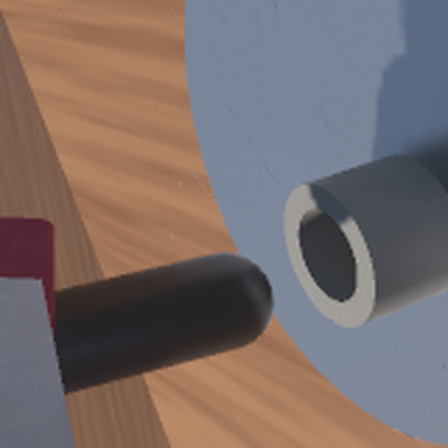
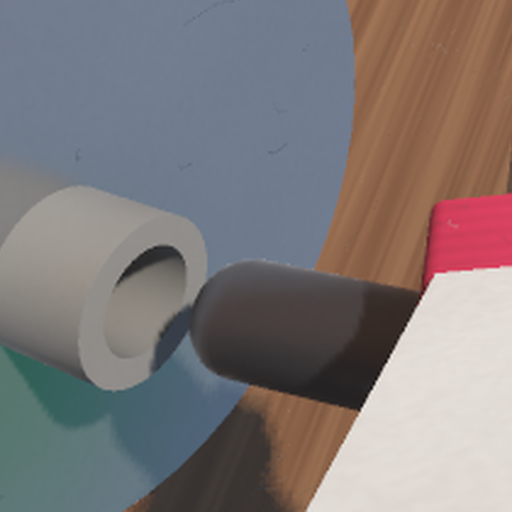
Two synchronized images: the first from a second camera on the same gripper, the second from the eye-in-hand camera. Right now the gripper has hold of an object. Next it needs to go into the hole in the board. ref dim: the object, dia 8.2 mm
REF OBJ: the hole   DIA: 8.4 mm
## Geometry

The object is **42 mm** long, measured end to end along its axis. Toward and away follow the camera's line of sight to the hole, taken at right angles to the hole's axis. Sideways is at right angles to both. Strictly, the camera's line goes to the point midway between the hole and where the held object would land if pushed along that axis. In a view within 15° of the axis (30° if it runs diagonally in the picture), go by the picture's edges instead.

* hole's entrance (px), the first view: (327, 255)
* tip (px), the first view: (267, 290)
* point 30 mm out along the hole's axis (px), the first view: (23, 365)
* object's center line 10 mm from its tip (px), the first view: (163, 316)
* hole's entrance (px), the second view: (147, 300)
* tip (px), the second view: (202, 308)
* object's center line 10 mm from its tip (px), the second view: (317, 334)
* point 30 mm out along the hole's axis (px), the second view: (479, 425)
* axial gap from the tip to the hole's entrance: 6.3 mm
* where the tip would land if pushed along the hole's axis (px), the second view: (140, 286)
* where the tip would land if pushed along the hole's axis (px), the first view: (324, 268)
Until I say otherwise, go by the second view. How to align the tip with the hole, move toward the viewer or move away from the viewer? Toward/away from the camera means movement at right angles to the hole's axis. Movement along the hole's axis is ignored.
away
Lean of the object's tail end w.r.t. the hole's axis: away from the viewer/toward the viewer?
away
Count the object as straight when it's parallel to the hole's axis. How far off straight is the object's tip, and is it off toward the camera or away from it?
3.5°, toward the camera
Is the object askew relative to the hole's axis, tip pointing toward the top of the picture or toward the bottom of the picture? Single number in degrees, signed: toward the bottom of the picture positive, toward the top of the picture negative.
5.8
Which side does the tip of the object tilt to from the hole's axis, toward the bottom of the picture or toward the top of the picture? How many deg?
5.8° down
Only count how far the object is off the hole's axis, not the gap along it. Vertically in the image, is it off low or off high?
High
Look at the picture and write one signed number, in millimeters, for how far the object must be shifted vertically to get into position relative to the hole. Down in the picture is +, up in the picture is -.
+0.8 mm
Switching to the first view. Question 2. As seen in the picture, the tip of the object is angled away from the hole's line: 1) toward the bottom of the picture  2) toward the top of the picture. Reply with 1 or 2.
1
